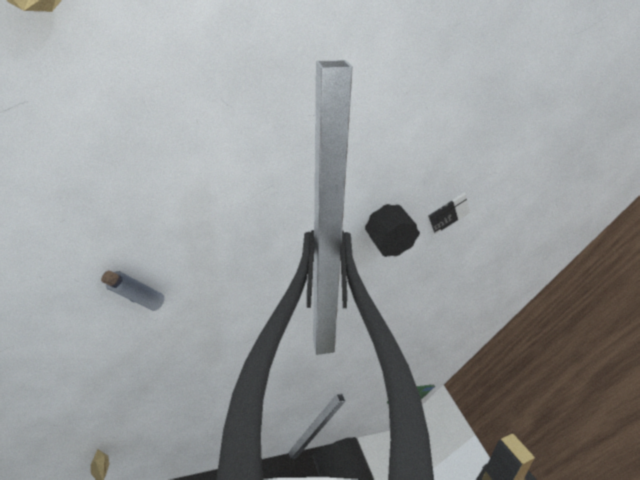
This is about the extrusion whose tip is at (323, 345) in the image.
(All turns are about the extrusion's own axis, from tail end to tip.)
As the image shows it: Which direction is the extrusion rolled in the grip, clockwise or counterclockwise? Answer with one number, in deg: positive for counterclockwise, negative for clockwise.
11
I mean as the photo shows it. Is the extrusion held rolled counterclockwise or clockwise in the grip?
counterclockwise
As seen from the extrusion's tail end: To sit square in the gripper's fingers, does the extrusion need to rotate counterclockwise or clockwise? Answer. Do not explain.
clockwise
